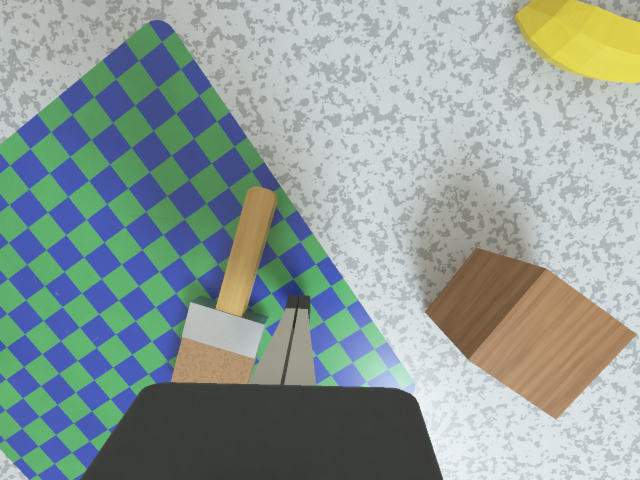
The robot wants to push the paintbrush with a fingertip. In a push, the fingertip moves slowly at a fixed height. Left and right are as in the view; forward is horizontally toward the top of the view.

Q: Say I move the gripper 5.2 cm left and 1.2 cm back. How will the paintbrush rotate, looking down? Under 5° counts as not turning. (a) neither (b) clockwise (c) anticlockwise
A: a

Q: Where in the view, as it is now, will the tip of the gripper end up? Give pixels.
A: (224, 318)

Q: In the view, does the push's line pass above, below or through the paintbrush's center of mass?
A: Through it
